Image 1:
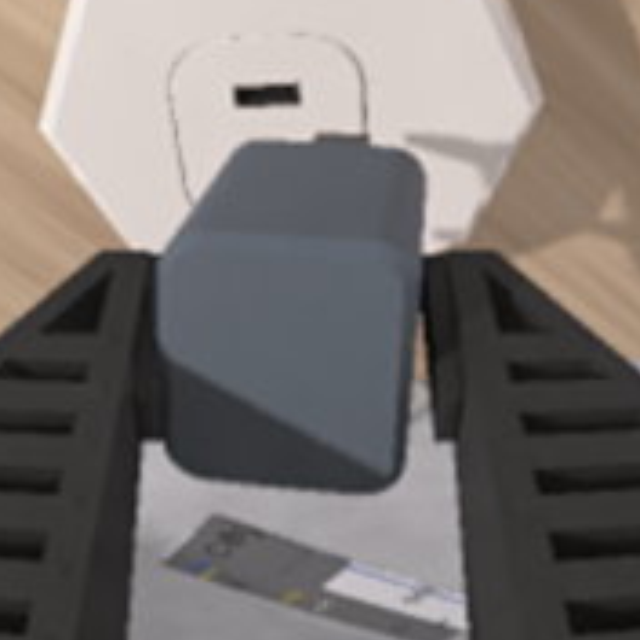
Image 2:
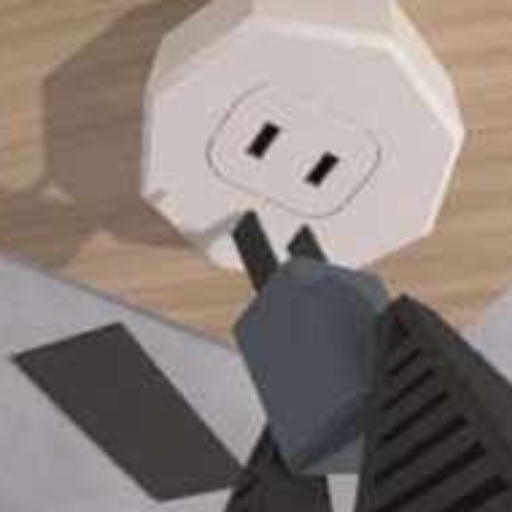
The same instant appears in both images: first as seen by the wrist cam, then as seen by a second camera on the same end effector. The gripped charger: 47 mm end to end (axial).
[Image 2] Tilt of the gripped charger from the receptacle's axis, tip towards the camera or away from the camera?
Towards

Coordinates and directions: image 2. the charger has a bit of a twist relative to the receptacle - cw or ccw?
cw

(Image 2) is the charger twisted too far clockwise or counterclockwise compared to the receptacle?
clockwise

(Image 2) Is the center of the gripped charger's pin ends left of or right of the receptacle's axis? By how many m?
Left, 0.0035 m

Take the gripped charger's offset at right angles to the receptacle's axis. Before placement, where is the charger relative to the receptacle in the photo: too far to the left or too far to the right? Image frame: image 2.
It's too far to the left.

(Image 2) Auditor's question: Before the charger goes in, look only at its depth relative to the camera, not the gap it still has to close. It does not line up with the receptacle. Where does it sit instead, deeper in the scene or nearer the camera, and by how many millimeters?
Deeper in the scene, 7.7 mm
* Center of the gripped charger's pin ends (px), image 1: (342, 191)
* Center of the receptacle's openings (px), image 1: (271, 137)
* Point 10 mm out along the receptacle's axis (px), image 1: (269, 187)
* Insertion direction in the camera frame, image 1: [0.00, -0.57, 0.82]
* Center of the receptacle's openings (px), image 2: (292, 155)
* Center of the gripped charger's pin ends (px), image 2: (269, 228)
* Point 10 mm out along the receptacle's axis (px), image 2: (291, 188)
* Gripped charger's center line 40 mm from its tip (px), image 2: (355, 405)
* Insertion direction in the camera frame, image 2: [-0.01, -0.73, 0.68]
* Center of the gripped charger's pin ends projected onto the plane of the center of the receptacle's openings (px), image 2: (272, 187)
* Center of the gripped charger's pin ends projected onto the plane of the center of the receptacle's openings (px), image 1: (339, 130)

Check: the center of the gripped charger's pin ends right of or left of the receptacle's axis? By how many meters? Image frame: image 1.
Right, 0.0084 m

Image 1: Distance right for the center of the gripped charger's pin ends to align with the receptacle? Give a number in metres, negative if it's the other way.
-0.0084
